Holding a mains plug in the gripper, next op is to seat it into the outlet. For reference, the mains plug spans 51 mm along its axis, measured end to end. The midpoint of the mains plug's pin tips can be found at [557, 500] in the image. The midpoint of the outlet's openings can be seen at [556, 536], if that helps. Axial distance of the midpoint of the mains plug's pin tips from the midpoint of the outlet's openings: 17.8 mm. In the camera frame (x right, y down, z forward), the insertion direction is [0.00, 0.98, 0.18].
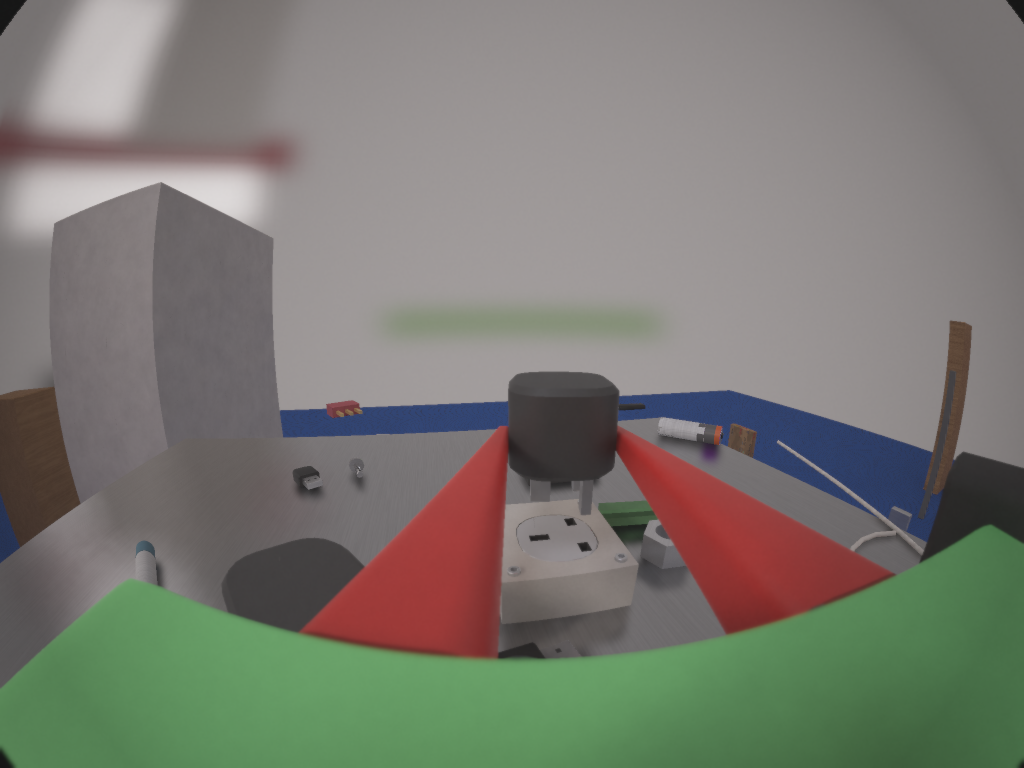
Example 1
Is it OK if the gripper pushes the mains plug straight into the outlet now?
Not yet. Roll the mains plug 9° anticlockwise, as seen from its rear end. Then push it straight in.
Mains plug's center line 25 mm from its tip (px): [560, 444]
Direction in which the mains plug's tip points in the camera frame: [0.00, 0.98, 0.19]
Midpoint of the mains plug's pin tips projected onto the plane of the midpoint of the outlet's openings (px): [556, 536]
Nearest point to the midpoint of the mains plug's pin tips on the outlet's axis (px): [558, 500]
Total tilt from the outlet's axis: 0°
